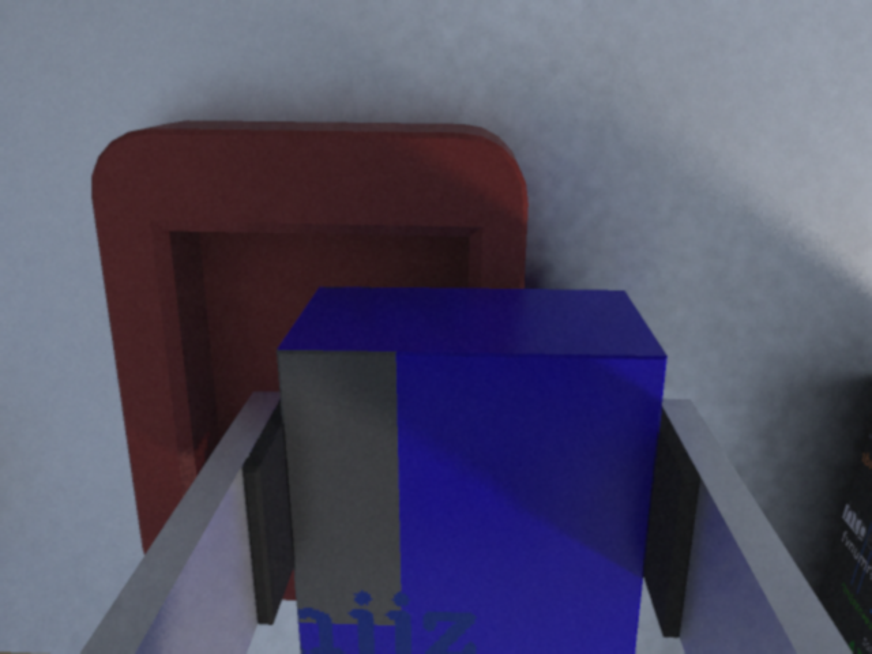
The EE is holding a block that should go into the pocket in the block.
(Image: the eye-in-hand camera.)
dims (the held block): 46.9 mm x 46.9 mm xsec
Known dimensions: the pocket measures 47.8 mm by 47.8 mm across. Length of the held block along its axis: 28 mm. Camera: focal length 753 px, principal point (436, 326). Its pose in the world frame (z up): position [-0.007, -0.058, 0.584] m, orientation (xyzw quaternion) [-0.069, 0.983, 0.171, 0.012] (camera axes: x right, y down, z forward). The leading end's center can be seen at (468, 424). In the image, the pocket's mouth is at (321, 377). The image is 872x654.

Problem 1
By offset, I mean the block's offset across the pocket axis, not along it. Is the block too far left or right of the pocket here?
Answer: right
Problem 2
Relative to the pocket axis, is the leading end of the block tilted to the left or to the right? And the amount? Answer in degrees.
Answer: 0 degrees
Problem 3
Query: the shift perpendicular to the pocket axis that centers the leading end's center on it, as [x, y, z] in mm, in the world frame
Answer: [25.1, -3.5, 0.0]
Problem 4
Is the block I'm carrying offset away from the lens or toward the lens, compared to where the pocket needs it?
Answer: It's offset away from the lens.
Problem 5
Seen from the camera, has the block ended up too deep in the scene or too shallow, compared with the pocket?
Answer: Too deep
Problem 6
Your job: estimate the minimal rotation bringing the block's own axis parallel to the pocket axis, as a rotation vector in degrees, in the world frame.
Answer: [0, 0, 0]
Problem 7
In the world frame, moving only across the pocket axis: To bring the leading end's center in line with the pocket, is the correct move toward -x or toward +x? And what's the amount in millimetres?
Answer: +x, 25 mm
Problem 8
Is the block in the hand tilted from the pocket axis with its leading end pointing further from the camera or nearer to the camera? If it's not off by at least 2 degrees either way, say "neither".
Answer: neither
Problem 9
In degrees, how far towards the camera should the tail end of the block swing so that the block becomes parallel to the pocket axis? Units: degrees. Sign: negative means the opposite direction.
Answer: 0
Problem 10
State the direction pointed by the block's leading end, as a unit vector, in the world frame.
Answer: [0.00, 0.00, -1.00]
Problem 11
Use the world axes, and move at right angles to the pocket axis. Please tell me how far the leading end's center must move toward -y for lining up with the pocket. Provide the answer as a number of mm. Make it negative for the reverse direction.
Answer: 4
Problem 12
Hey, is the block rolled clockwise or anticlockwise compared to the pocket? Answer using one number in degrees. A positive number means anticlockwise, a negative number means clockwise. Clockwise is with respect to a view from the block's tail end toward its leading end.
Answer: 1
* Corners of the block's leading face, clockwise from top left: (319, 285), (624, 289), (602, 548), (334, 540)
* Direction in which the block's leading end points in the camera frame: [0.05, -0.33, 0.94]
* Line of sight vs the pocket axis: 26 degrees
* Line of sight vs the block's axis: 27 degrees
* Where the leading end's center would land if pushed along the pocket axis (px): (468, 417)
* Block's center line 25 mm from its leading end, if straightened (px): (467, 509)
